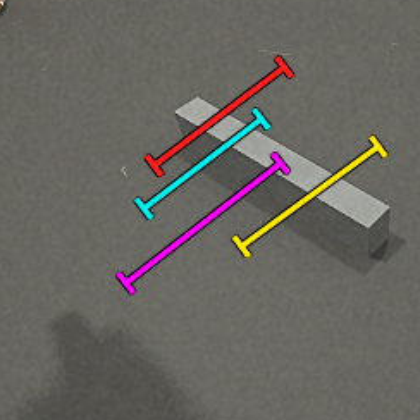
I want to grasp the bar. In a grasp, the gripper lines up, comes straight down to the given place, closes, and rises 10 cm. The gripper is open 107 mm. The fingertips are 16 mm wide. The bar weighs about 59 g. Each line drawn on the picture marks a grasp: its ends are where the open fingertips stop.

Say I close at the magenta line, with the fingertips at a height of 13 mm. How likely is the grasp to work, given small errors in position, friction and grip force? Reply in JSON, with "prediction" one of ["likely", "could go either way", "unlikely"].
{"prediction": "unlikely"}
